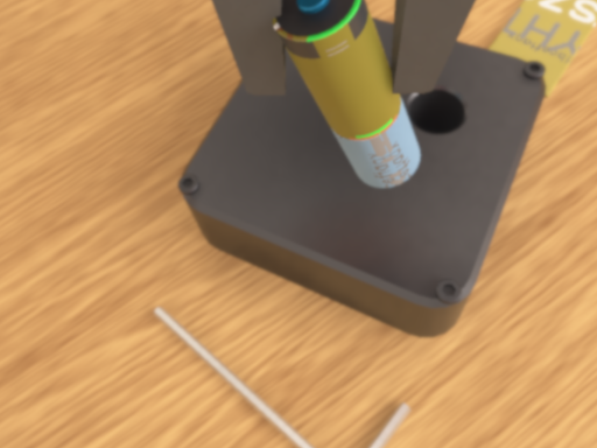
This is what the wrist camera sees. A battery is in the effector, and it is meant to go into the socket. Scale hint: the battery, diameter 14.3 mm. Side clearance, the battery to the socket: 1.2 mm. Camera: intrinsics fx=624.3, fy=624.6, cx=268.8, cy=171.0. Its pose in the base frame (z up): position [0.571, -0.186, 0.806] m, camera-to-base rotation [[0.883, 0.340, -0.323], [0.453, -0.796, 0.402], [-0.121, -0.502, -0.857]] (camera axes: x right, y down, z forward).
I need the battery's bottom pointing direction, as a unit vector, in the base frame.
[0.22, 0.13, -0.97]
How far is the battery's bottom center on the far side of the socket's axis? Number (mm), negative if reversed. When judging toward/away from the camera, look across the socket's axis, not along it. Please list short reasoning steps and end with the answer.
Bottom at [386, 158], socket at [436, 109]
Gap along the axis ≈ 39.5 mm
Pushed straight in, it lands at [380, 234]
Its miss has a component of 131.4 px toward the camera
Scale that way ≈ 3.03 px/mm
Offset = 131.4 / 3.03 = 43.4 mm
Final answer: -43.4
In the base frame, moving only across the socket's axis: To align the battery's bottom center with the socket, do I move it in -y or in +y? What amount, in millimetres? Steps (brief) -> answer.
Move right ≈ 10.4 mm, along [0.97, 0.24, 0.00]
Move away from the camera ≈ 43.4 mm, along [-0.24, 0.97, 0.00]
y: 10.4 × 0.24 + 43.4 × 0.97 = 44.6 mm
Final answer: +y, 44.6 mm
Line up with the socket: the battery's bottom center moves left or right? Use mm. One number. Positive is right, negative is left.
10.4
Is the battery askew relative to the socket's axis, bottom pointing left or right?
right
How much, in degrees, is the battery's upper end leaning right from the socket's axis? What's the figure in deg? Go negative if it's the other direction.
-14
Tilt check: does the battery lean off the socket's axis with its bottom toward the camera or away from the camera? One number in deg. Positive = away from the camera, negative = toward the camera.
4
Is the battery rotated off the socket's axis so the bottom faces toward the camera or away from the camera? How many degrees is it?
away, 4°
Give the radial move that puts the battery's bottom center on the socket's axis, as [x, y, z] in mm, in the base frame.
[-0.3, 44.6, 0.0]
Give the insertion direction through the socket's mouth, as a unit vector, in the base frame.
[0.00, 0.00, -1.00]
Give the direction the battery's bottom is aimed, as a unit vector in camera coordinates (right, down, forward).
[0.37, 0.46, 0.81]
